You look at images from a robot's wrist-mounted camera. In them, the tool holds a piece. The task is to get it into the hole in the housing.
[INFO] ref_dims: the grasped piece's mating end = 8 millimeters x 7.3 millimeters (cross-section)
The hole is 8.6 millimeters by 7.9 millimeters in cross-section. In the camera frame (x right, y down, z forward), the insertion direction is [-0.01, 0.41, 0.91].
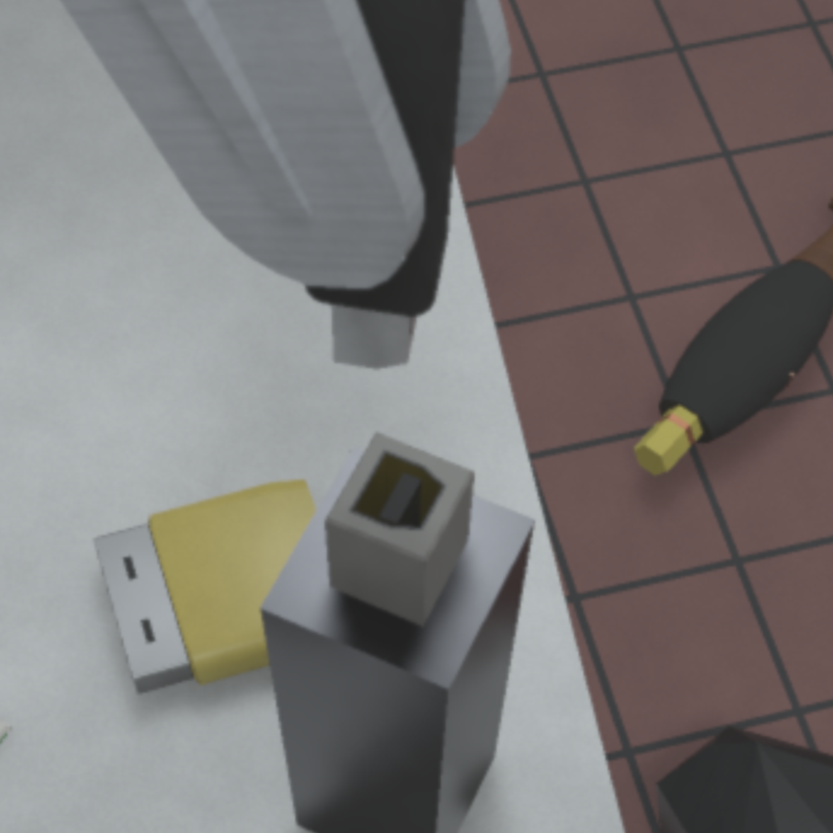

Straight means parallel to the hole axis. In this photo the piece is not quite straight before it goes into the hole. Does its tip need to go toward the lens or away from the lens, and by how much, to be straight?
Toward the lens, 4.5°
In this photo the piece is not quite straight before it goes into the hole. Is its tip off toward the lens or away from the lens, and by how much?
Away from the lens, 4.5°
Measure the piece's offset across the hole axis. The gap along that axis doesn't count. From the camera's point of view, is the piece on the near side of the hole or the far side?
The far side.
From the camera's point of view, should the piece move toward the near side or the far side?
Toward the near side.
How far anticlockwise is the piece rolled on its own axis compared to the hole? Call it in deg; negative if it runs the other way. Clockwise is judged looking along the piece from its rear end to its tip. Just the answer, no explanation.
15.7
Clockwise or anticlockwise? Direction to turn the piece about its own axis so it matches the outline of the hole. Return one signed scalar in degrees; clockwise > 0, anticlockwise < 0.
15.7
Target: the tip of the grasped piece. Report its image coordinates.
[376, 335]
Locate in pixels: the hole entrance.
[400, 494]
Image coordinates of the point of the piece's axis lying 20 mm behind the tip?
[377, 204]
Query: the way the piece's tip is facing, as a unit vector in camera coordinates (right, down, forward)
[-0.02, 0.34, 0.94]
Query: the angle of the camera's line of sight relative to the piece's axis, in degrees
33.8 degrees
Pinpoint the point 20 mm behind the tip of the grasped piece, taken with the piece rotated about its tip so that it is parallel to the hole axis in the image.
[374, 190]
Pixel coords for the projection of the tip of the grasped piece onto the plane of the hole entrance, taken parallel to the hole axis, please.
[378, 458]
